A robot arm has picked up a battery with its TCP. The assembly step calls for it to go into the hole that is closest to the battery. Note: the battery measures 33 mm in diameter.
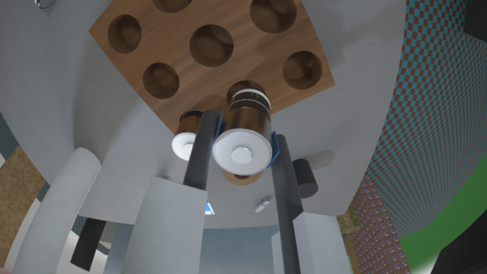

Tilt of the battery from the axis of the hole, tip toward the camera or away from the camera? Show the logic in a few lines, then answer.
If it were straight, the battery would be seen about 29° from end-on
It's seen about 26° from end-on
Its rear end leans 29 - 26 = 3° toward the camera, so its tip points away from the camera
So: Away
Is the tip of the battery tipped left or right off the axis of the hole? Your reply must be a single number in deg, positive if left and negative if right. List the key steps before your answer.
Tip at (250, 105)
50 mm back along its center line: (243, 142)
If it were straight, that would be at (253, 146)
The difference has a component of 9.0 px left
At about 1.69 px/mm, that's 9.0 / 1.69 = 5.3 mm
Its rear end leans asin(5.3 / 50) = 6° that way, so its tip points right
So: -6
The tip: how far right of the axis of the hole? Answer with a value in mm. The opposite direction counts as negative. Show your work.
Tip at (250, 105), hole at (246, 98)
Gap along the axis ≈ 18.7 mm
Pushed straight in, it lands at (249, 95)
Its miss has a component of 3.2 px right
Scale that way ≈ 1.13 px/mm
Offset = 3.2 / 1.13 = 2.8 mm
So: 2.8
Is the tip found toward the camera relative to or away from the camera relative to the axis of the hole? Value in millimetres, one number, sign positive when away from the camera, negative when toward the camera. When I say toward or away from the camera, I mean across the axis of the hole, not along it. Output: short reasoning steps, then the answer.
Tip at (250, 105), hole at (246, 98)
Gap along the axis ≈ 18.7 mm
Pushed straight in, it lands at (249, 95)
Its miss has a component of 3.1 px toward the camera
Scale that way ≈ 1.0 px/mm
Offset = 3.1 / 1.0 = 3.1 mm
So: -3.1
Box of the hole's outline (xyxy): [226, 80, 266, 115]
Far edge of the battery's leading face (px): (250, 123)
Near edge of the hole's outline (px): (245, 80)
